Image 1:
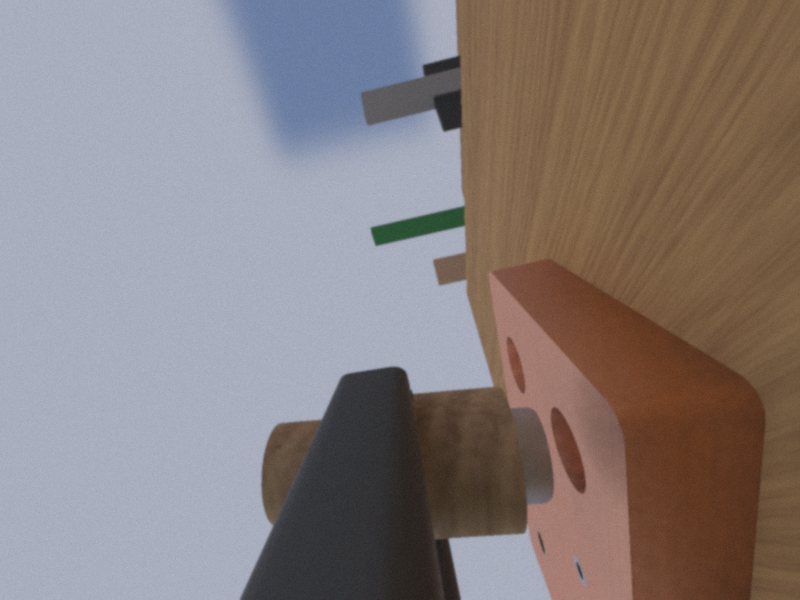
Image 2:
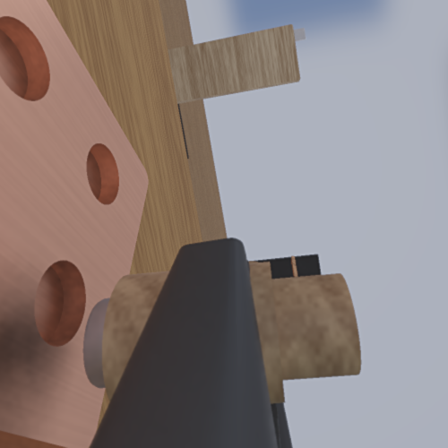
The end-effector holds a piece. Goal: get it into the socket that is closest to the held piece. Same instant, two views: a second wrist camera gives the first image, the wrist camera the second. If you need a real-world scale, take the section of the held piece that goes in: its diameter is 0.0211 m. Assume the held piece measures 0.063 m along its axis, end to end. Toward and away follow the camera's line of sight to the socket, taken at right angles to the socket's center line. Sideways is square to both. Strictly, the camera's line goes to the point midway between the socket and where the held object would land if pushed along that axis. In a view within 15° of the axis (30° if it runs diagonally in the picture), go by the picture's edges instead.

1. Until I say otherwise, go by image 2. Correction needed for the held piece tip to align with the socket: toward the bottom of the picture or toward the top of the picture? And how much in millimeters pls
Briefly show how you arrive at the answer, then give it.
Leading end at (101, 341), socket at (62, 301)
Gap along the axis ≈ 9.2 mm
Pushed straight in, it lands at (69, 343)
Its miss has a component of 43.1 px toward the bottom of the picture
Scale that way ≈ 4.11 px/mm
Offset = 43.1 / 4.11 = 10.5 mm
Final answer: 10.5 mm up
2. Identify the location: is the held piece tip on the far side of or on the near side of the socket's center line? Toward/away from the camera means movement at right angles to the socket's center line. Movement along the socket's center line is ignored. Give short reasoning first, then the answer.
Image 2: leading end at (101, 341), socket at (62, 301)
Image 1: leading end at (539, 452), socket at (566, 448)
Let g be the gap along the axis, d the offset away from image 2's camera, and s the offset downward in image 2
s ≈ 10.5 mm
In image 2 it looks 9.5 mm out along the axis: 0.82 g + 0.57 d - 0.03 s = 9.5
In image 1 it looks -0.2 mm across the axis (down is positive): -0.94 d + 0.35 s = -0.2
Solving: g = 9.1 mm, d = 4.1 mm
Final answer: far side
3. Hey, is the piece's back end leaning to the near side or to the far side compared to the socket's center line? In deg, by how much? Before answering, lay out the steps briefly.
If it were straight, the piece would be seen about 60° from end-on
It's seen about 67° from end-on
Its back end leans 67 - 60 = 7° to the far side, so its leading end points to the near side
Final answer: 7 degrees to the far side
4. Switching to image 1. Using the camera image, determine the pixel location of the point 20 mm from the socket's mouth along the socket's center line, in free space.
(490, 463)
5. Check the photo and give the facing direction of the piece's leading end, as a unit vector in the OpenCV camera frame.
[0.99, -0.10, -0.07]
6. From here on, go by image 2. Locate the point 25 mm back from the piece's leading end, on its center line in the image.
(196, 333)
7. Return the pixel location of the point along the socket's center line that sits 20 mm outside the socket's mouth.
(133, 295)
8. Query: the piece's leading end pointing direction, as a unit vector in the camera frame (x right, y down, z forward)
[-0.99, 0.11, 0.07]
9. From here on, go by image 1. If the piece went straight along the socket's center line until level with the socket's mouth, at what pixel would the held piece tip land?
(578, 445)
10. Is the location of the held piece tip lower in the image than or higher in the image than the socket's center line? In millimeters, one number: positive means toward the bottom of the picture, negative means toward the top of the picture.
-0.2
